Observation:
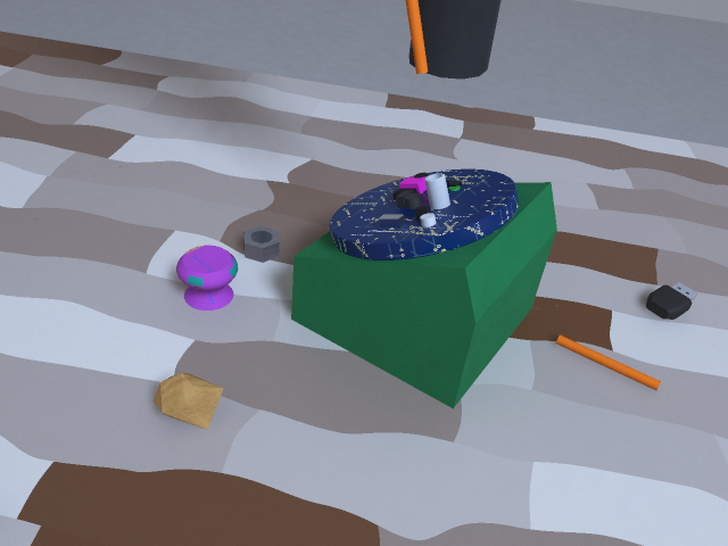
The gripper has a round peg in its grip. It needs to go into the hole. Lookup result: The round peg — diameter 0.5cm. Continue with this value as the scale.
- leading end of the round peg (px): [422, 72]
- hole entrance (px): [434, 176]
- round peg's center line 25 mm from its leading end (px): [413, 11]
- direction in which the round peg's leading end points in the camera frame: [0.18, 0.89, 0.43]
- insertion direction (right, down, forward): [0.23, 0.88, 0.40]
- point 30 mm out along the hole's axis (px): [421, 111]
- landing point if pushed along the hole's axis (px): [441, 173]
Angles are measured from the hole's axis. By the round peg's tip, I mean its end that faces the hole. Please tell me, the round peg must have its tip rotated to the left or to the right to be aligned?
To the right.
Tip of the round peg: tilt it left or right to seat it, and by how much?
Right by 3°
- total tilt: 3 degrees
